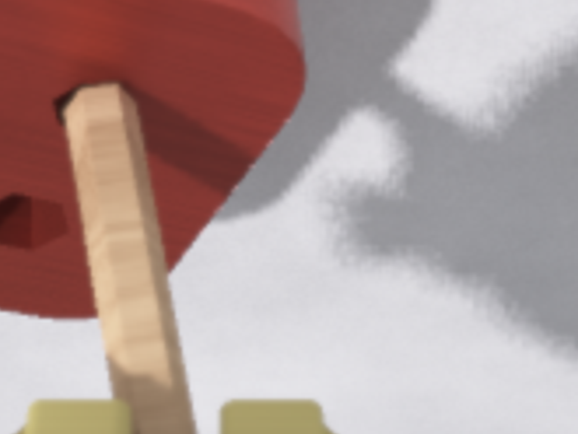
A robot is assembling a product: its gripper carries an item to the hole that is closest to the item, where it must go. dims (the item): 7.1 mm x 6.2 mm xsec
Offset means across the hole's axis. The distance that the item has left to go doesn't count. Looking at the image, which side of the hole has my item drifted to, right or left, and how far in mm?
Right, 1.1 mm

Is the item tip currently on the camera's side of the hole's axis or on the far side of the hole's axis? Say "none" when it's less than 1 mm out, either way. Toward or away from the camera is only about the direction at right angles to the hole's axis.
Camera's side

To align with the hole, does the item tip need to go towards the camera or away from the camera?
Away

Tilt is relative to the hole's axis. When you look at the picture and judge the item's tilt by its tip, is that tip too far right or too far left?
The tip is too far left.

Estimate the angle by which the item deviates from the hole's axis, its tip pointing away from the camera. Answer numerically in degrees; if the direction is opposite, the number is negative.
0
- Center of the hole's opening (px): (89, 109)
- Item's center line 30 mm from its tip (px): (145, 365)
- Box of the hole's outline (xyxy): [52, 83, 125, 133]
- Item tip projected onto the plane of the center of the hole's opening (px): (99, 95)
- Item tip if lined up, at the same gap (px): (89, 121)
